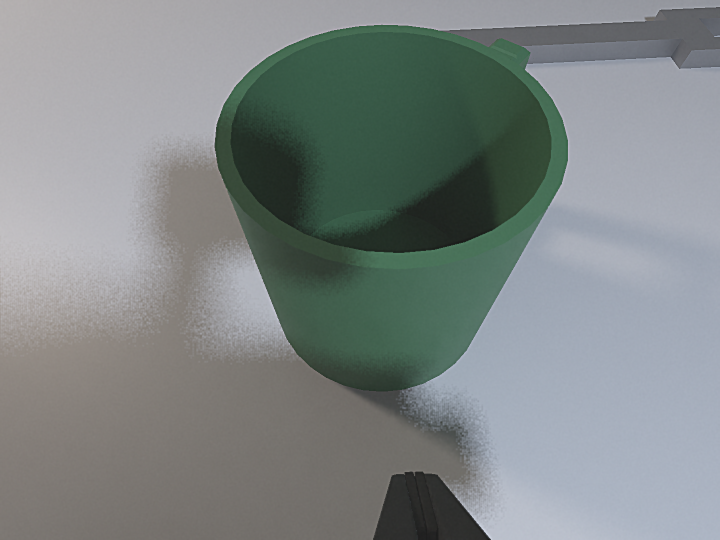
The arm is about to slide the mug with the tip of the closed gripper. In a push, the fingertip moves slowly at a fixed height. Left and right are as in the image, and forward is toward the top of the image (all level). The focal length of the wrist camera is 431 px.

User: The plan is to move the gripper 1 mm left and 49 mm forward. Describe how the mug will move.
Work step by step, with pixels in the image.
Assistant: The push goes from [413, 486] to [399, 292].
In the image, it goes mostly up.
The center of mass is at [393, 227]. Projected to the push's height, it's at [394, 216].
The push's line passes through the center of mass.
Pushing up, through the center of mass, slides it with almost no turn.
Answer: It slides along with almost no turn.
